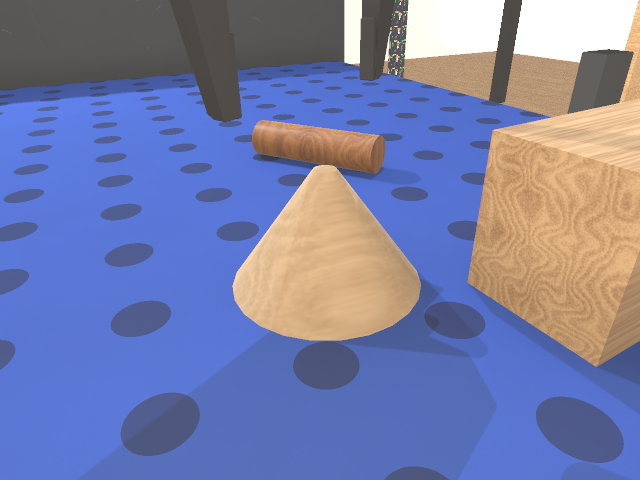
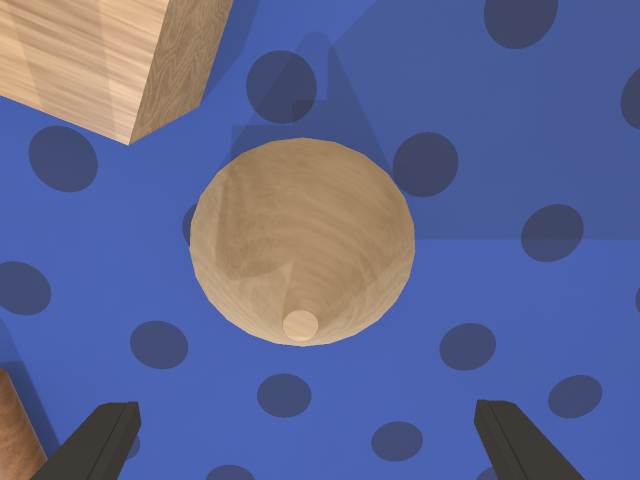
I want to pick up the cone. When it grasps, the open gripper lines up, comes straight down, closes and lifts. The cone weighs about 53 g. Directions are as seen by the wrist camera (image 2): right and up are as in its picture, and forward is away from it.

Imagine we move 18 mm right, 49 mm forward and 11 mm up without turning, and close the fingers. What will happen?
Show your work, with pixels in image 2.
Open fingertips: (257, 321) and (481, 321)
Their height above the table: 26 mm
Way in: a finger hits the cone at (254, 321).
Answer: A finger hits the cone on the way in.
